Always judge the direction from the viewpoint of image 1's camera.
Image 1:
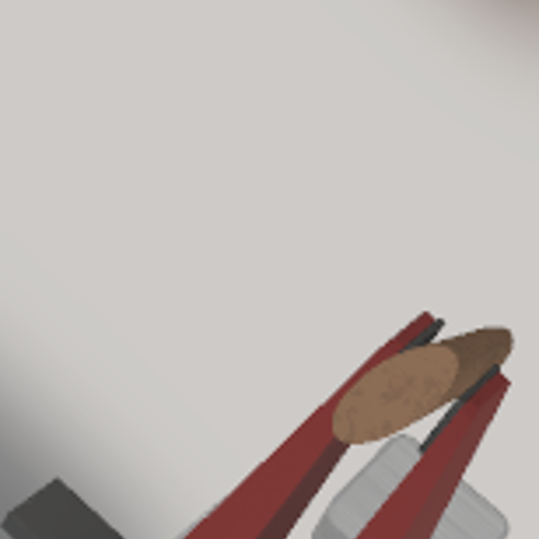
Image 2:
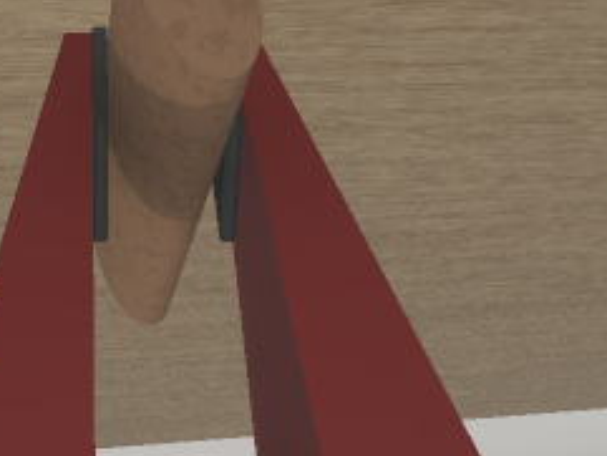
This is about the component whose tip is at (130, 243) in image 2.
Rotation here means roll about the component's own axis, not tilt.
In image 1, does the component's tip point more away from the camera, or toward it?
toward
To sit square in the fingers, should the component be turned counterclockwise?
yes
